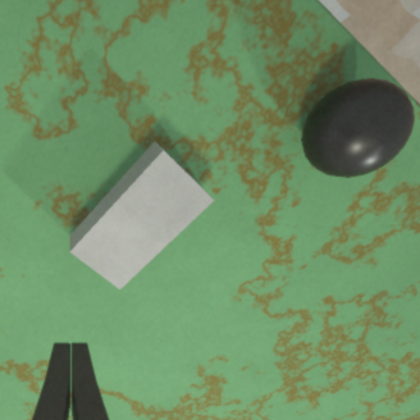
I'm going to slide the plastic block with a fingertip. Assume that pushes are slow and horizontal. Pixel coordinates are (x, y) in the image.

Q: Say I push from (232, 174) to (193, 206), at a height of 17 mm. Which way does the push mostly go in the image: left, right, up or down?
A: left

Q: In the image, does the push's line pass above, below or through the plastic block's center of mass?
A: Below it

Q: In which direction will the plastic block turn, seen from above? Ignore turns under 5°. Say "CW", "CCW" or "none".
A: CW
